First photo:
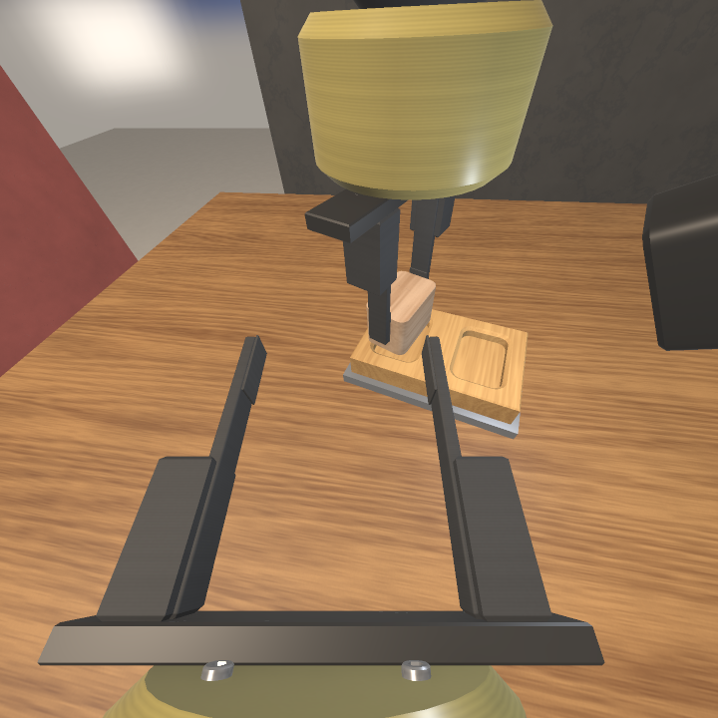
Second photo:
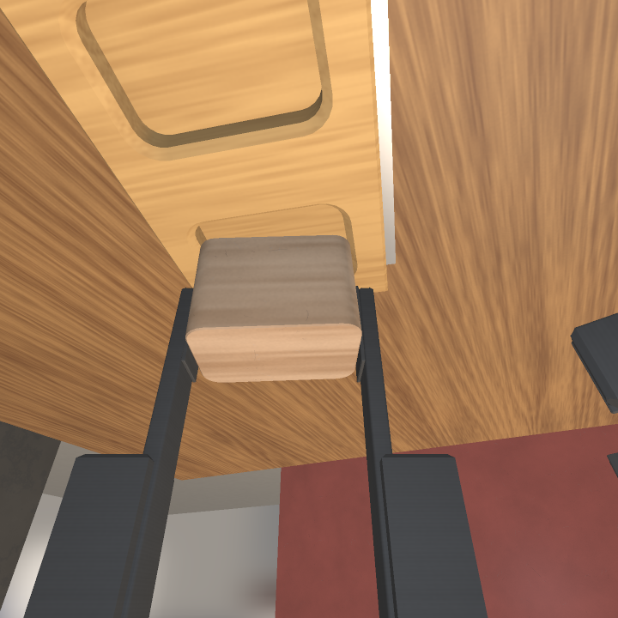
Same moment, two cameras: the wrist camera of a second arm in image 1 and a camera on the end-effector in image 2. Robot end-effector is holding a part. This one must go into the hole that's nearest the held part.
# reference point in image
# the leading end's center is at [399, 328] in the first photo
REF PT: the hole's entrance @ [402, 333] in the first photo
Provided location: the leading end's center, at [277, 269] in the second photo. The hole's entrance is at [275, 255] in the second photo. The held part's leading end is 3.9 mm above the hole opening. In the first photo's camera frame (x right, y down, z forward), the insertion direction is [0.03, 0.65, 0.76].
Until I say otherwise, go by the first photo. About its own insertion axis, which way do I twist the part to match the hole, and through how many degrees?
Counterclockwise, through 11 degrees.
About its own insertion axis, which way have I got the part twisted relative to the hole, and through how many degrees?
Clockwise, through 11 degrees.
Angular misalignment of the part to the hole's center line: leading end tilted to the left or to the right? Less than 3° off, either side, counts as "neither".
neither
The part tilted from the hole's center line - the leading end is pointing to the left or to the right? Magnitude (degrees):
Right, 1°
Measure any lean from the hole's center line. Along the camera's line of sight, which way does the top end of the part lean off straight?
Toward the camera
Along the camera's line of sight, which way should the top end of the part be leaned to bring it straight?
Away from the camera
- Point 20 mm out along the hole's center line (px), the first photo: [404, 309]
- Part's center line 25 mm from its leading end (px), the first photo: [401, 298]
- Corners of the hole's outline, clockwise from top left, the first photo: [393, 308], [431, 318], [413, 362], [370, 349]
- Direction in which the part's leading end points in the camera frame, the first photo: [0.05, 0.63, 0.78]
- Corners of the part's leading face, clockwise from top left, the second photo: [196, 237], [351, 233], [344, 296], [216, 300]
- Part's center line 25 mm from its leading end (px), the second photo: [276, 346]
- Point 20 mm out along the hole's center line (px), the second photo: [271, 312]
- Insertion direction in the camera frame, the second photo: [0.00, -0.81, 0.58]
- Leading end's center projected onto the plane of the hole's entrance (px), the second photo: [278, 259]
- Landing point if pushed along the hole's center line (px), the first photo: [399, 332]
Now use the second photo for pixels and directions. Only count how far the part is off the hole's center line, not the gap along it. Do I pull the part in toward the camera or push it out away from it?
Pull it in toward the camera, 2 mm.
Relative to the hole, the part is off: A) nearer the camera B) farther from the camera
B
